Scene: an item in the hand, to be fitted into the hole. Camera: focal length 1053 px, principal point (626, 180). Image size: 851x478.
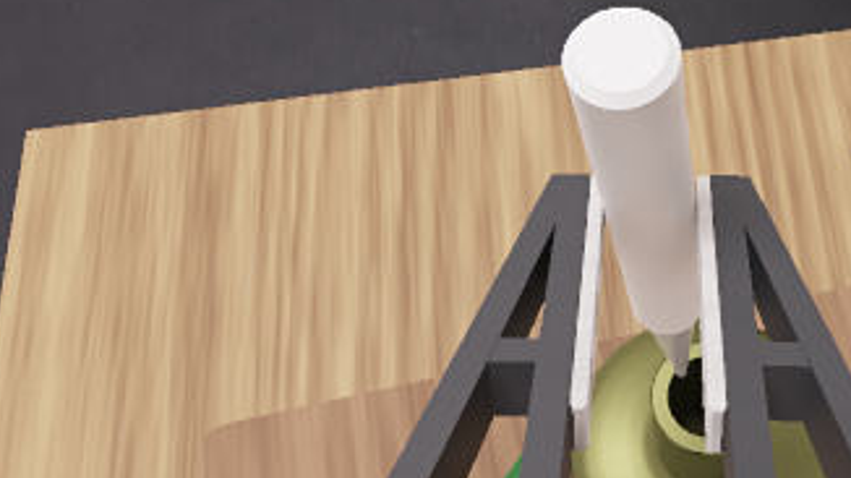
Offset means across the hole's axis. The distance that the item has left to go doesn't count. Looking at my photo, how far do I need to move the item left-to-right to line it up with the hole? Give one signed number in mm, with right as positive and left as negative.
+4 mm
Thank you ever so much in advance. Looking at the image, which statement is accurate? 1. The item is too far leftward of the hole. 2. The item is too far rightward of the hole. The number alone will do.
1
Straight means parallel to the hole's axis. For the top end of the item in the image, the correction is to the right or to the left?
right
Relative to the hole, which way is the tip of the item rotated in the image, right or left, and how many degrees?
Right, 2 degrees
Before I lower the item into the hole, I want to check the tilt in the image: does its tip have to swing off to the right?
No
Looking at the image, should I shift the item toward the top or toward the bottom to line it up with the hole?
Shift it toward the bottom of the image.
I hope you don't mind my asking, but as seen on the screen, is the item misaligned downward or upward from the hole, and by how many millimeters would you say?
Upward, 3 mm
